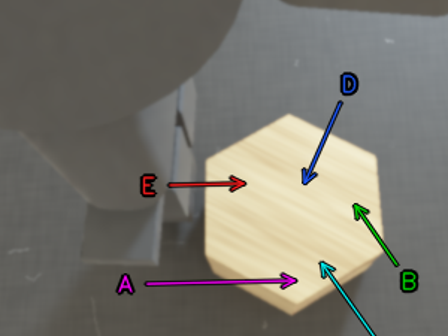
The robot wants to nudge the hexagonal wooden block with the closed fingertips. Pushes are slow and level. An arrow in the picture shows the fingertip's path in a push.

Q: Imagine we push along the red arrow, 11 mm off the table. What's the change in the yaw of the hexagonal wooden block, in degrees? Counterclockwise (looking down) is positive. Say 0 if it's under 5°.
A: -6
